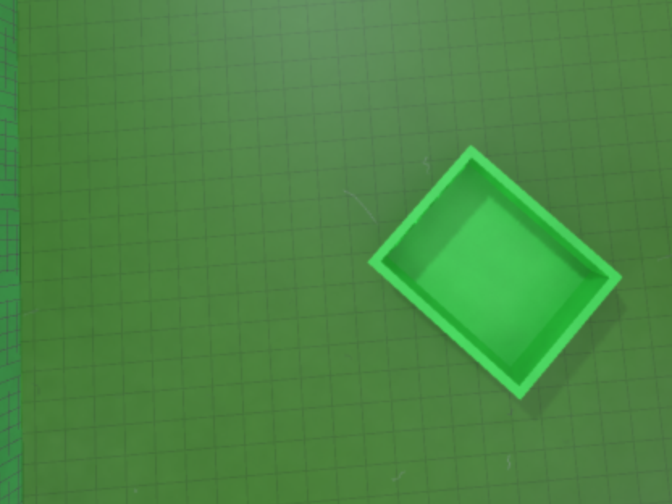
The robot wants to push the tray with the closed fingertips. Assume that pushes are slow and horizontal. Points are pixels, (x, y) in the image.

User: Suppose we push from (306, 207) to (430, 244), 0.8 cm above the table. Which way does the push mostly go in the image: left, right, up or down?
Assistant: right

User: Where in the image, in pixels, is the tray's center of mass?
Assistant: (490, 265)

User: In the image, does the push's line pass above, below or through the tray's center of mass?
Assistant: Through it

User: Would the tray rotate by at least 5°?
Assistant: No.
